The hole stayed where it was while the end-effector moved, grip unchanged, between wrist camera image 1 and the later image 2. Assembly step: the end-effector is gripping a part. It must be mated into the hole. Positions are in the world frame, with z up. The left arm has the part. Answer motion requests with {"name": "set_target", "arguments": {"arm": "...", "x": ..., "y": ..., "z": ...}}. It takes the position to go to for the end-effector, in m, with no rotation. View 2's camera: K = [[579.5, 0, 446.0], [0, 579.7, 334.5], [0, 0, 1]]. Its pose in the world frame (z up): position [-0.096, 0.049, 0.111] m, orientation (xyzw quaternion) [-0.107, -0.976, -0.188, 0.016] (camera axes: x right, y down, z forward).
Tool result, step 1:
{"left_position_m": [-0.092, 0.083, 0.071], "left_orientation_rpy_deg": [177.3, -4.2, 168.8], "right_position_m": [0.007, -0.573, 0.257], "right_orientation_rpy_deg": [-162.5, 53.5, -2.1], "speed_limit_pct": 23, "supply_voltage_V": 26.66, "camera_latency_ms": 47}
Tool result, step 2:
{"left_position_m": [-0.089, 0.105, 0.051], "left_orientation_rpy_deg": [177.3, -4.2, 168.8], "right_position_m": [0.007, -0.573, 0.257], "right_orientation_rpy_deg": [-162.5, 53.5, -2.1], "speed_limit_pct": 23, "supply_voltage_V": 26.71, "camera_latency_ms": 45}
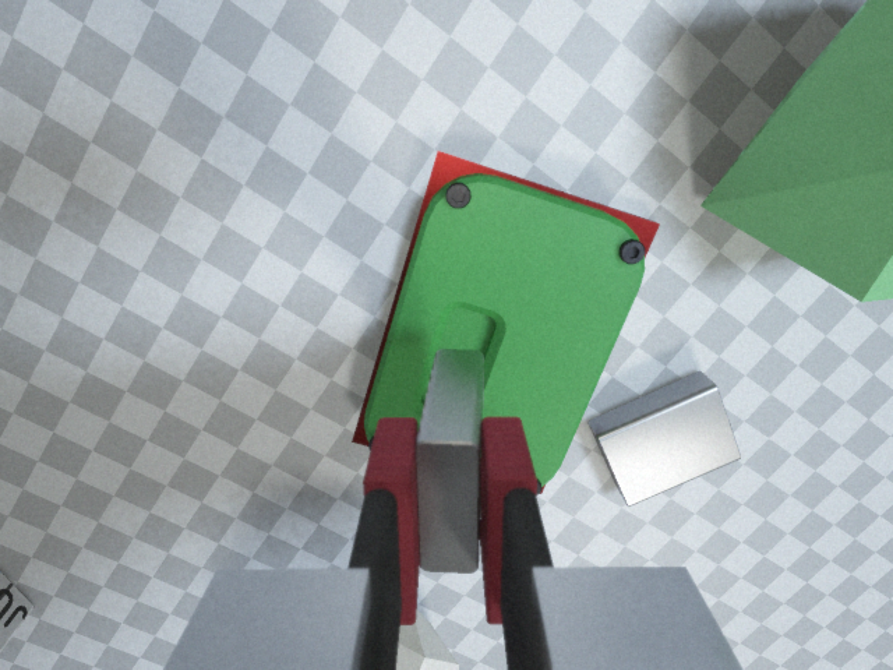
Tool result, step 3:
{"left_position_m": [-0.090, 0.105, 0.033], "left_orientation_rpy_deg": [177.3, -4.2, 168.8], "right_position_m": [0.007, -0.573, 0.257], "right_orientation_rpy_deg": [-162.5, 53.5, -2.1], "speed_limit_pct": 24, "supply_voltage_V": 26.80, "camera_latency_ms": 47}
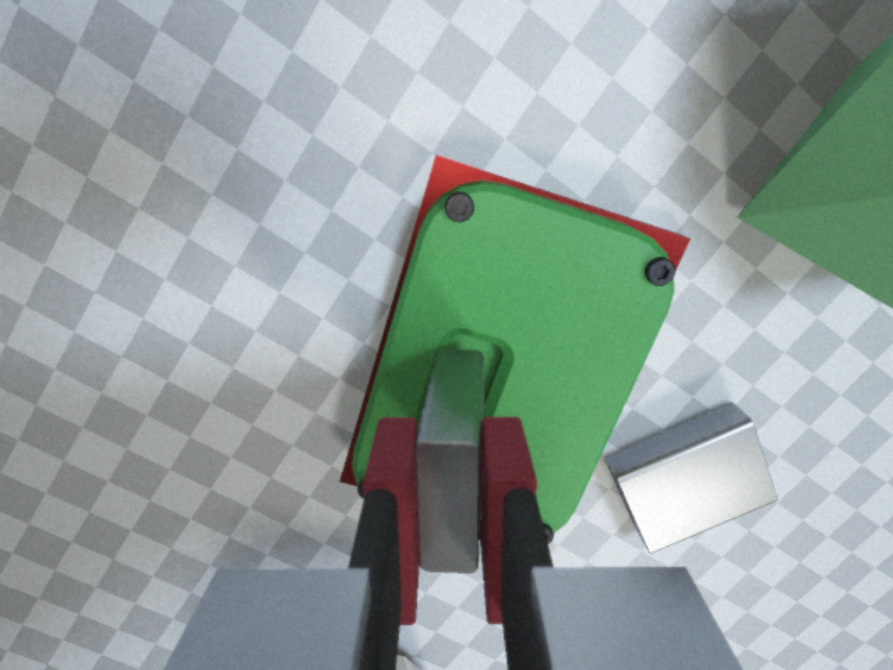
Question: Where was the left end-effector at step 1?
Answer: [-0.092, 0.083, 0.071]

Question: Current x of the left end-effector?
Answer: -0.090
